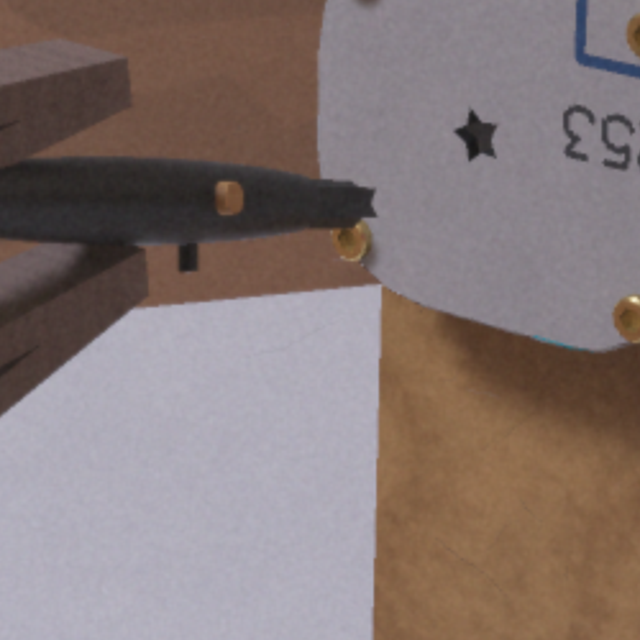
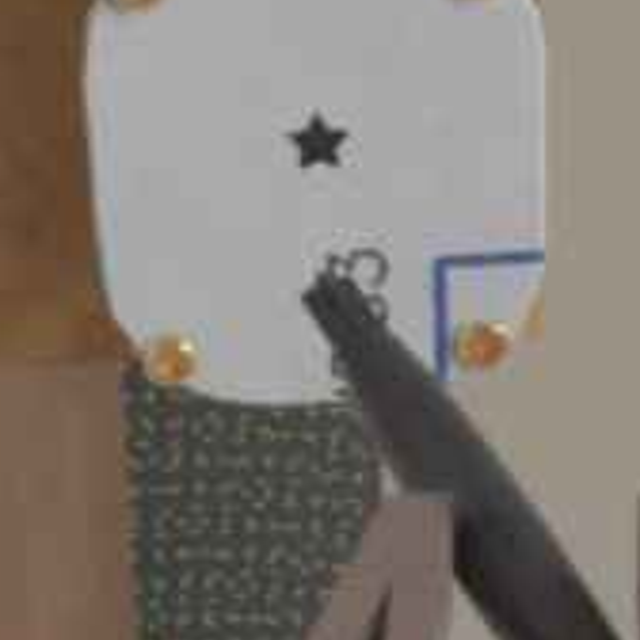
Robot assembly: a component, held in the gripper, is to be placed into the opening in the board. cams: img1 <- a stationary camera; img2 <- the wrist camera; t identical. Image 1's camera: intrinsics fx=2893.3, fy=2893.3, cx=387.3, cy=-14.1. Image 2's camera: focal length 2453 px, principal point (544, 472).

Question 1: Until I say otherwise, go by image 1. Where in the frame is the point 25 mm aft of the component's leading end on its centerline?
(203, 201)
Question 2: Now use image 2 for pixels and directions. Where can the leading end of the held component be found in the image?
(326, 291)
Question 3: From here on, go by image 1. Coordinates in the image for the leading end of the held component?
(360, 204)
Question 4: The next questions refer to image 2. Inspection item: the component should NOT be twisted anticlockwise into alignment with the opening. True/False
True
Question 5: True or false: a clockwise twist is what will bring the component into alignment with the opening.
True
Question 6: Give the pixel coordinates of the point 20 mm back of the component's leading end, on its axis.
(415, 424)
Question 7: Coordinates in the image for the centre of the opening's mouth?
(317, 143)
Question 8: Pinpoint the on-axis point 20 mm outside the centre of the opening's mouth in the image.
(329, 239)
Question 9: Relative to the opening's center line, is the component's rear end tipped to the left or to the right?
right
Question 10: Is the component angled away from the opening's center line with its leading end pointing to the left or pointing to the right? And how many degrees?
15° left
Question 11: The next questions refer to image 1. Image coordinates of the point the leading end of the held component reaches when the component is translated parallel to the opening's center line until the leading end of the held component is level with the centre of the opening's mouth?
(504, 148)
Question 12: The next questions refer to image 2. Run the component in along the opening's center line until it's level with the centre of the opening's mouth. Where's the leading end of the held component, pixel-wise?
(313, 179)
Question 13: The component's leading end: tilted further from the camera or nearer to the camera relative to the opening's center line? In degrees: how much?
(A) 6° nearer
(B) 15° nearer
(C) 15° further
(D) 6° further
A
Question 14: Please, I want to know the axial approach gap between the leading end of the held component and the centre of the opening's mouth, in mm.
22.4
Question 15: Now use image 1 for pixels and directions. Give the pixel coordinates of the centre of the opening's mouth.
(477, 136)
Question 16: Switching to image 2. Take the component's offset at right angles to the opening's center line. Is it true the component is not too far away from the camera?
No
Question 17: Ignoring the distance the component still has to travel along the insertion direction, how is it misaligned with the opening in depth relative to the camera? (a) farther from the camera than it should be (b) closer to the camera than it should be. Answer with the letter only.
a
